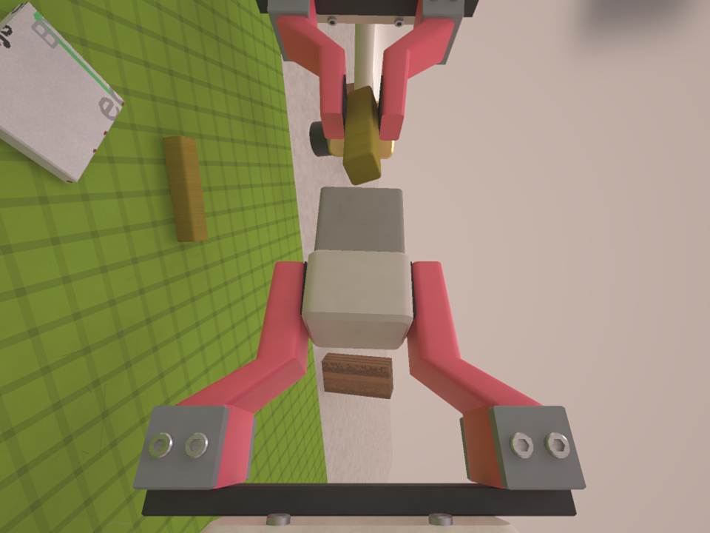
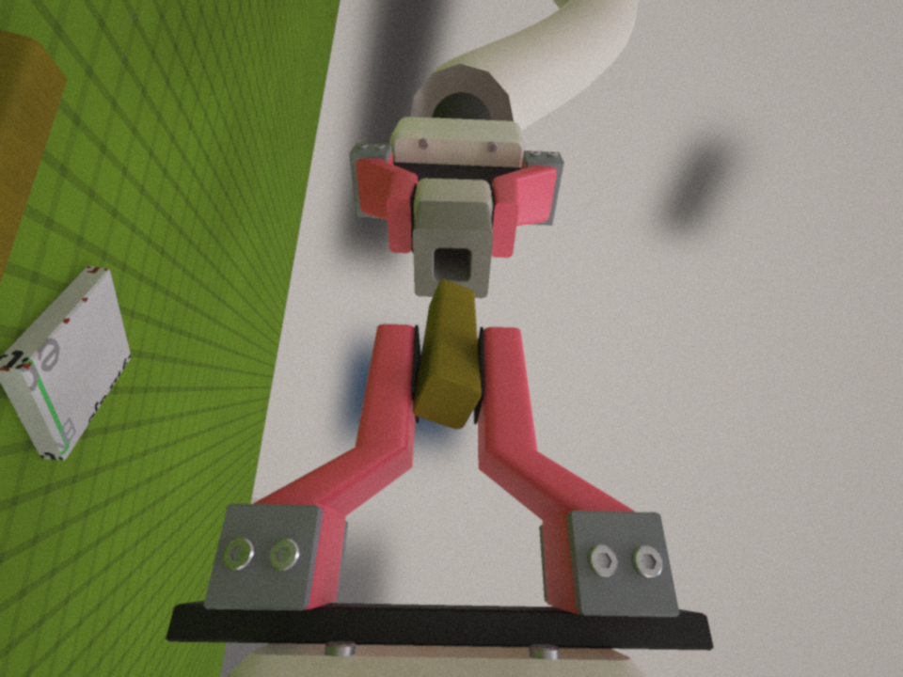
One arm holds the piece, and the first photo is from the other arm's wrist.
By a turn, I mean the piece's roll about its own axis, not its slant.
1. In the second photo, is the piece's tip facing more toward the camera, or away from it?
Away
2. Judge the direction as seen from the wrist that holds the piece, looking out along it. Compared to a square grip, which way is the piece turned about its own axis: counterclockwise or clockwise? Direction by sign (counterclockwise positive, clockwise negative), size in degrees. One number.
-21
